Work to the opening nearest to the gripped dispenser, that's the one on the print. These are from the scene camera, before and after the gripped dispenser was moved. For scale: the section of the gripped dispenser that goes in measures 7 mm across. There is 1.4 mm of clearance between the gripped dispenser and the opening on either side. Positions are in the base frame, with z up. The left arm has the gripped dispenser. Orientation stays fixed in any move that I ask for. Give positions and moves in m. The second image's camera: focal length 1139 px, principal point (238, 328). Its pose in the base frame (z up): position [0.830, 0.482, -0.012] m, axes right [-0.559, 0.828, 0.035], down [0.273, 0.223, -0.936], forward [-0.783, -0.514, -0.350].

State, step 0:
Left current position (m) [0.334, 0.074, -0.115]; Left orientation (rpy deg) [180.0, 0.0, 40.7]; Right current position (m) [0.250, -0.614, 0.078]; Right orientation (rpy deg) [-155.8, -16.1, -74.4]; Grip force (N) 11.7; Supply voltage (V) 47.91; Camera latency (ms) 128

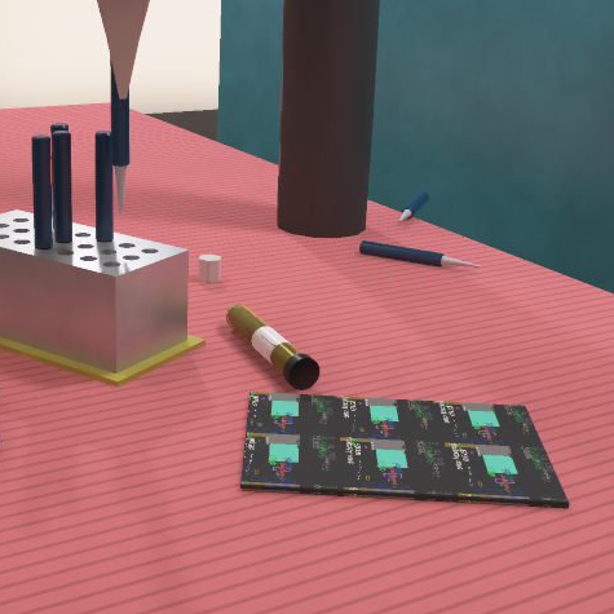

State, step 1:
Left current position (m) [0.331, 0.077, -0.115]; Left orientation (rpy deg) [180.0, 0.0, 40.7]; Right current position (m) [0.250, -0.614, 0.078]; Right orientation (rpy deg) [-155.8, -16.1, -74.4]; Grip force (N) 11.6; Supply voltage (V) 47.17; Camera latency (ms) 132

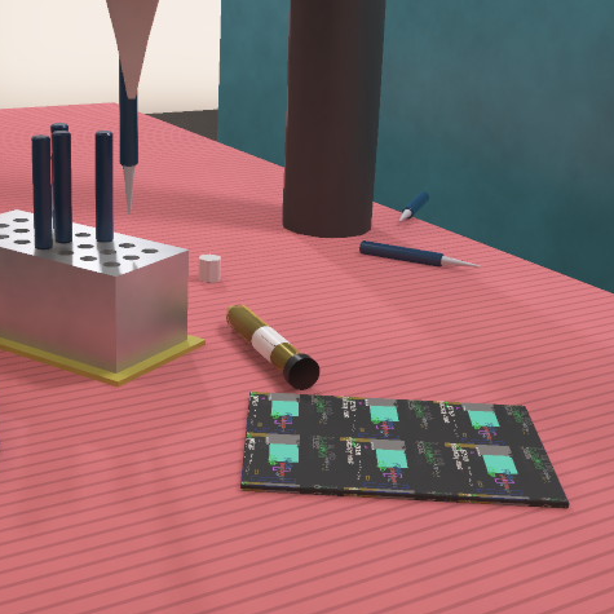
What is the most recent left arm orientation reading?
[180.0, 0.0, 40.7]
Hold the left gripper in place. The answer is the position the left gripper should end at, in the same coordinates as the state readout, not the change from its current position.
[0.331, 0.077, -0.115]
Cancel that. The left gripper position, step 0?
[0.334, 0.074, -0.115]
